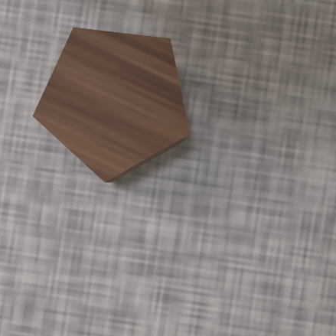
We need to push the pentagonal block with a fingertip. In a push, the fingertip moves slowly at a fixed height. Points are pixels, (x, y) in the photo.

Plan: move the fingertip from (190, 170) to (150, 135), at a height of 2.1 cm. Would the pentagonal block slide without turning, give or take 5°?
Yes
